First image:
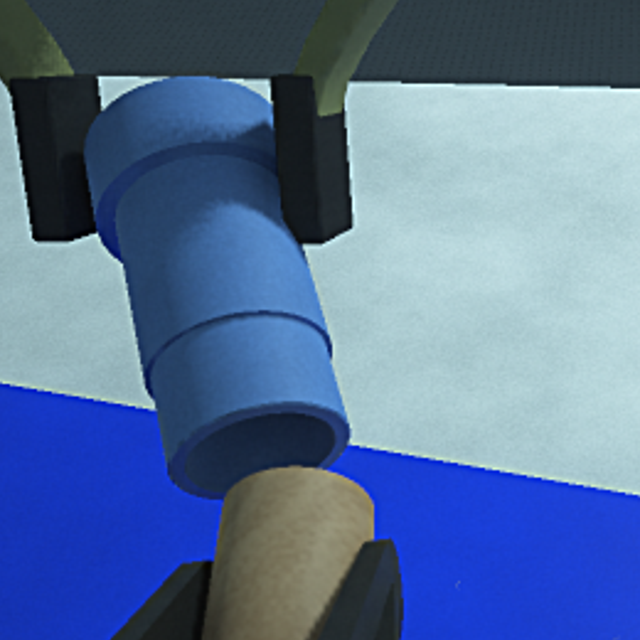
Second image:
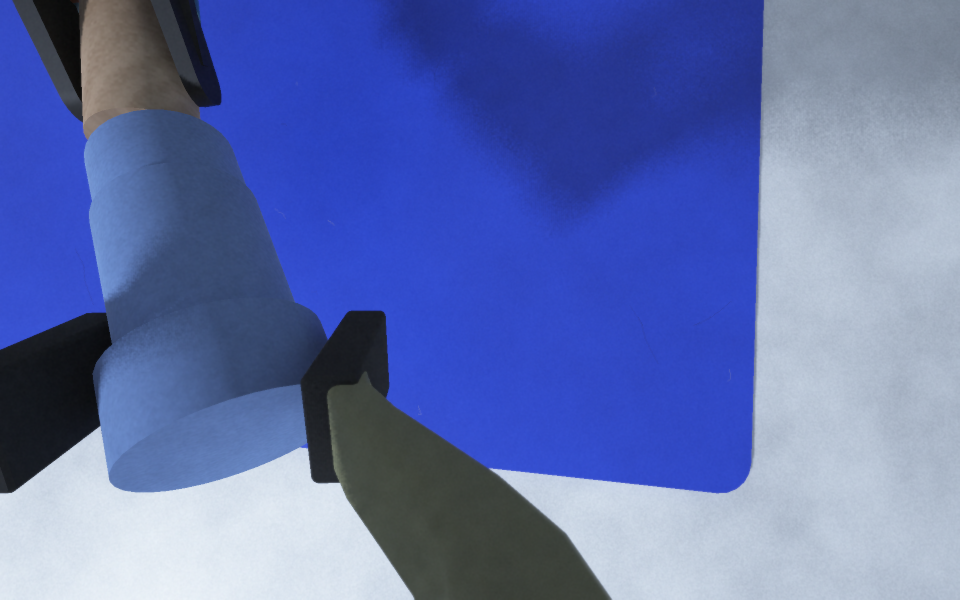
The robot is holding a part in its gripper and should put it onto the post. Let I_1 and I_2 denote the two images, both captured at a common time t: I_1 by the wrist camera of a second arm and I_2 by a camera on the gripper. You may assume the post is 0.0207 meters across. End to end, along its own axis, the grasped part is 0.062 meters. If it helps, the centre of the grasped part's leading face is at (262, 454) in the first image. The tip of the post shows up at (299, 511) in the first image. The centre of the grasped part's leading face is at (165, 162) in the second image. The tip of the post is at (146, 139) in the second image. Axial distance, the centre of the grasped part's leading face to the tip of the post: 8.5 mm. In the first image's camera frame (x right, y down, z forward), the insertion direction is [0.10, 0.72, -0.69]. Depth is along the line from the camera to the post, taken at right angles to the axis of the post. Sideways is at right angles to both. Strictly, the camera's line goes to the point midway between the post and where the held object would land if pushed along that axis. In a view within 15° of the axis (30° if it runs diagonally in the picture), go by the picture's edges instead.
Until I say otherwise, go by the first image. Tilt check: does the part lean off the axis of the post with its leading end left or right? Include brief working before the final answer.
Leading end at (262, 454)
50 mm back along its center line: (201, 201)
If it were straight, that would be at (291, 228)
The difference has a component of 90.6 px left
At about 6.15 px/mm, that's 90.6 / 6.15 = 14.7 mm
Its back end leans asin(14.7 / 50) = 17° that way, so its leading end points right
Answer: Right

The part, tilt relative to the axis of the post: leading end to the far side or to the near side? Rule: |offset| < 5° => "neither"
Far side

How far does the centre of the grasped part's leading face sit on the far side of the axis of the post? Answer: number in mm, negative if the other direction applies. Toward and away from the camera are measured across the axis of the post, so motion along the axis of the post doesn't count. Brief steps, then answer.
The first image: leading end at (262, 454), post at (299, 511)
The second image: leading end at (165, 162), post at (146, 139)
Let g be the gap along the axis, d the offset away from the first image's camera, and s the offset to the right in the first image
s ≈ -5.9 mm
In the first image it looks 7.8 mm out along the axis: 0.82 g - 0.57 d - 0.01 s = 7.8
In the second image it looks 4.1 mm out along the axis: 0.83 g + 0.37 d + 0.42 s = 4.1
Solving: g = 8.5 mm, d = -1.3 mm
Answer: -1.3
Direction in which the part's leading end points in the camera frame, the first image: [0.35, 0.79, -0.50]
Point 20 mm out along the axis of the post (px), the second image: (152, 225)
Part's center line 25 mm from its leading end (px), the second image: (192, 256)
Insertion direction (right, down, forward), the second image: [-0.22, -0.95, 0.22]
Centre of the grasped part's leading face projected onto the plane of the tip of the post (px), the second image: (163, 126)
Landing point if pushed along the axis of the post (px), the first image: (256, 503)

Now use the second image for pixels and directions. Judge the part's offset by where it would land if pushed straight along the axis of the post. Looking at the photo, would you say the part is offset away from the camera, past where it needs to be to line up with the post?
No

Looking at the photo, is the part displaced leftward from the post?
No
